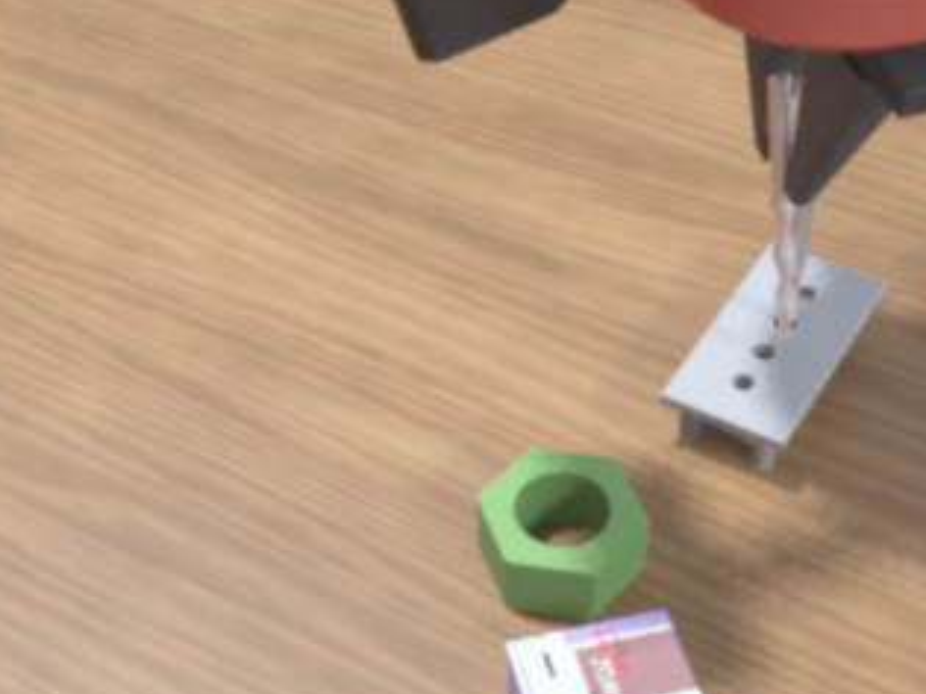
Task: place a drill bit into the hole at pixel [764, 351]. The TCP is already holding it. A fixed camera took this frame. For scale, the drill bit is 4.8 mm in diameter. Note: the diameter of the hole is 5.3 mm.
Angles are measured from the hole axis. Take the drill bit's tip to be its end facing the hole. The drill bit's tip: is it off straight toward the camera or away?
Toward, by 15°.
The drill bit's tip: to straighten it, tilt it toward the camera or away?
Away, by 15°.
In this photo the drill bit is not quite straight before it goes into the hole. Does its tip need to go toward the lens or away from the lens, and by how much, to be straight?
Away from the lens, 15°
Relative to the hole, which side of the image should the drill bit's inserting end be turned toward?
Left
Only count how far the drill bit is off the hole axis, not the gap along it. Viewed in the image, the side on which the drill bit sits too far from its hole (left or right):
Right
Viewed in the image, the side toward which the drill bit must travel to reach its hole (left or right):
Left
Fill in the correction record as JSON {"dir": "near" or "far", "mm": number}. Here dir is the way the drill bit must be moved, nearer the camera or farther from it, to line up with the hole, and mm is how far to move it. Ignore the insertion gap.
{"dir": "far", "mm": 4.1}
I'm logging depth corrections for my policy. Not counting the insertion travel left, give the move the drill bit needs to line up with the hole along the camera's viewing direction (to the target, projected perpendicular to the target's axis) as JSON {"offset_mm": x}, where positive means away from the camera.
{"offset_mm": 4.1}
